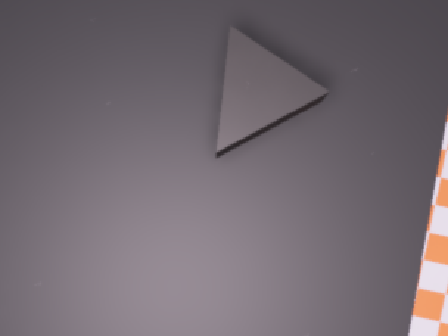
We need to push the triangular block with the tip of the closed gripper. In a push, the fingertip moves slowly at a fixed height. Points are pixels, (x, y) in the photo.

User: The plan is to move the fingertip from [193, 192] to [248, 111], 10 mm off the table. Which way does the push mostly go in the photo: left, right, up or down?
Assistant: up

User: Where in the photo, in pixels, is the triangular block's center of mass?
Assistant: [257, 95]

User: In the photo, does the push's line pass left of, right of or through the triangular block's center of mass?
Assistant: Through it

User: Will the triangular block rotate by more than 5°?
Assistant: No.
